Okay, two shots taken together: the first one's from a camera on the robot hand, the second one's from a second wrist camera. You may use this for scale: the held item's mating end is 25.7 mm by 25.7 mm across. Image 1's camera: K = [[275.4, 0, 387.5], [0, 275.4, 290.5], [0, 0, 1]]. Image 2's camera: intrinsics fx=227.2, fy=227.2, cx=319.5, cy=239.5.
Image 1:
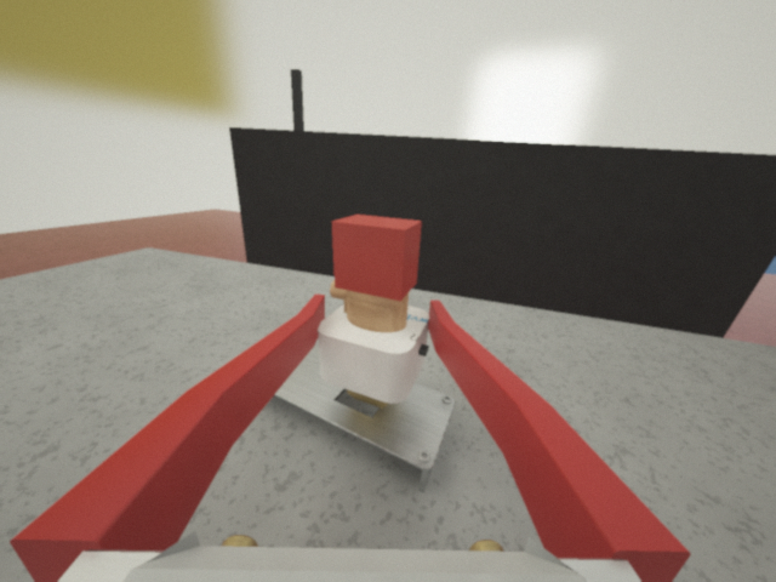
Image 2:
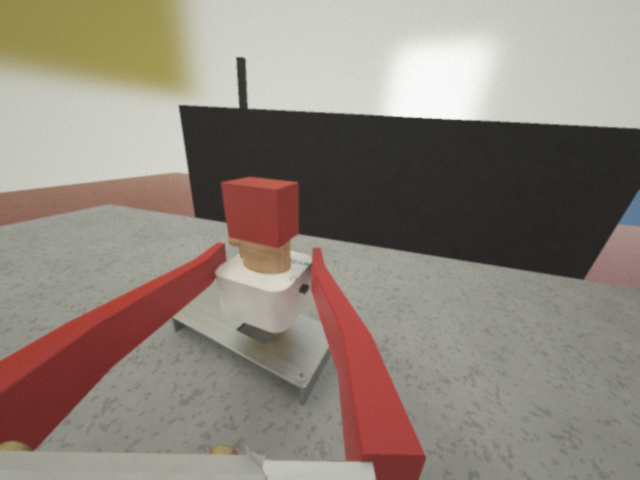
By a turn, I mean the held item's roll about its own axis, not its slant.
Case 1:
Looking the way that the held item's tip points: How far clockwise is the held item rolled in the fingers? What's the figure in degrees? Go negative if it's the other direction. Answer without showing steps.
23
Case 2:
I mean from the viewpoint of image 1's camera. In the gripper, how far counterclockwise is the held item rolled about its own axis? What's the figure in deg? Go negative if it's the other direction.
-23
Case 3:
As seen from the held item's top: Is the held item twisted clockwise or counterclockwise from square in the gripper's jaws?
Clockwise
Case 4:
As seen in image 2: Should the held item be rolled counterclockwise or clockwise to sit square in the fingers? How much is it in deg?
Counterclockwise, 23 deg
